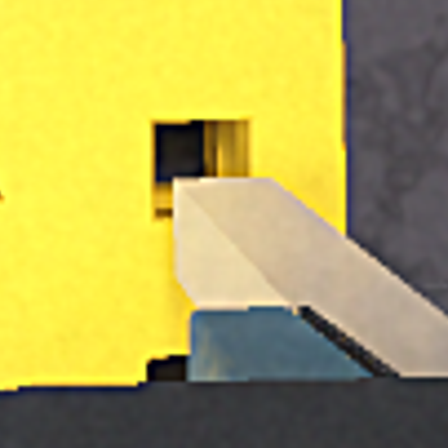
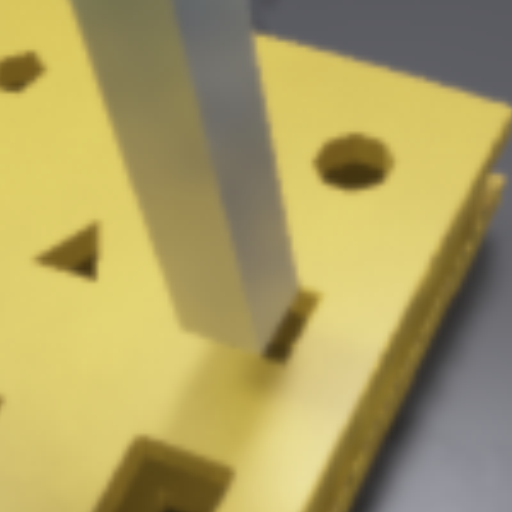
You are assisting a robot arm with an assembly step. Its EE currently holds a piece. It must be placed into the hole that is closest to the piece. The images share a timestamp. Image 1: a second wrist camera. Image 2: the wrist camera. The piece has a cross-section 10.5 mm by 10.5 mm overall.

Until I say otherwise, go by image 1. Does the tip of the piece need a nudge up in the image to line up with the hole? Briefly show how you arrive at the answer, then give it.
Tip at (223, 226), hole at (203, 169)
Gap along the axis ≈ 7.9 mm
Pushed straight in, it lands at (205, 212)
Its miss has a component of 43.0 px down in the image
Scale that way ≈ 8.85 px/mm
Offset = 43.0 / 8.85 = 4.9 mm
Answer: yes
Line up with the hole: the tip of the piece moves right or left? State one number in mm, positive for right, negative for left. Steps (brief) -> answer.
Tip at (223, 226), hole at (203, 169)
Gap along the axis ≈ 7.9 mm
Pushed straight in, it lands at (205, 212)
Its miss has a component of 2.0 px right
Scale that way ≈ 8.85 px/mm
Offset = 2.0 / 8.85 = 0.2 mm
Answer: -0.2
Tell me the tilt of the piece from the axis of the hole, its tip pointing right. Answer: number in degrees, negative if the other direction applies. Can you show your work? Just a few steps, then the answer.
Tip at (223, 226)
30 mm back along its center line: (291, 299)
If it were straight, that would be at (310, 295)
The difference has a component of 18.9 px left
At about 11.23 px/mm, that's 18.9 / 11.23 = 1.7 mm
Its back end leans asin(1.7 / 30) = 3° that way, so its tip points right
Answer: 3
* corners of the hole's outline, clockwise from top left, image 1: (153, 122), (250, 120), (252, 217), (155, 219)
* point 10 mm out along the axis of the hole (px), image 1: (226, 185)
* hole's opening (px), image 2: (263, 314)
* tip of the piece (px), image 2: (240, 308)
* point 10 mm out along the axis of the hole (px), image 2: (256, 267)
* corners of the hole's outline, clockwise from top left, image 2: (243, 269), (321, 295), (284, 362), (204, 334)
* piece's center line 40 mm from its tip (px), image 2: (176, 62)
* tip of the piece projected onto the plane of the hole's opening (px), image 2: (246, 344)
